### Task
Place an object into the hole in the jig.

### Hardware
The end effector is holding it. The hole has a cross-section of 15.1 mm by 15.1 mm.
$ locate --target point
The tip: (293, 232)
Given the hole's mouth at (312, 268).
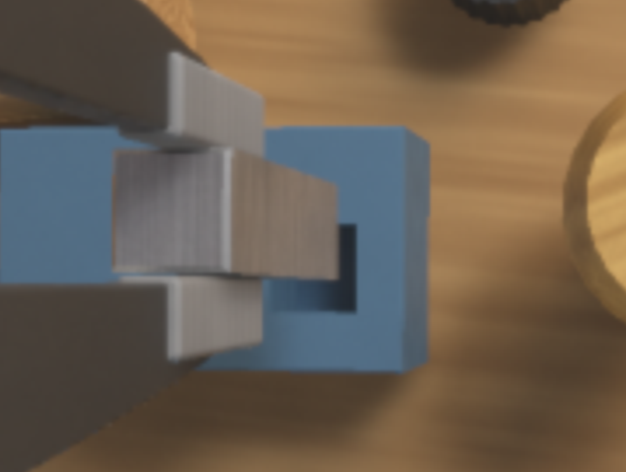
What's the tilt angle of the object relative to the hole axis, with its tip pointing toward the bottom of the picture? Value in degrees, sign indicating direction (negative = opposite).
1
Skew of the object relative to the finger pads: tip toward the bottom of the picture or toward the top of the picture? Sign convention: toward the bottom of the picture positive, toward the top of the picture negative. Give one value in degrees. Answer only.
1
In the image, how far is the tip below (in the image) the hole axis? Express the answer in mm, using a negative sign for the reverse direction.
-5.2
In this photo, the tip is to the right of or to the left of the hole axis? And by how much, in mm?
Right, 3.7 mm
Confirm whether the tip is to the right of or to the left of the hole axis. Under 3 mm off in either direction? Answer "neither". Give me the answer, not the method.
Right
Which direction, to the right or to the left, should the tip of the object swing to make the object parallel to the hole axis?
Left
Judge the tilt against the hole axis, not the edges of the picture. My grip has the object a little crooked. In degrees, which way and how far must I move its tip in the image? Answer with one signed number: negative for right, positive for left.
2°
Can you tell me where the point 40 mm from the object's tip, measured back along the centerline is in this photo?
(191, 213)
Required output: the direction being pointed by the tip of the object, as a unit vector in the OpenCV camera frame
[0.15, 0.02, 0.99]
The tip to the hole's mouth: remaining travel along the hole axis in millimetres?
Can't tell exactly from nearly end-on: probably 20 to 42 mm. A look from the side would help.
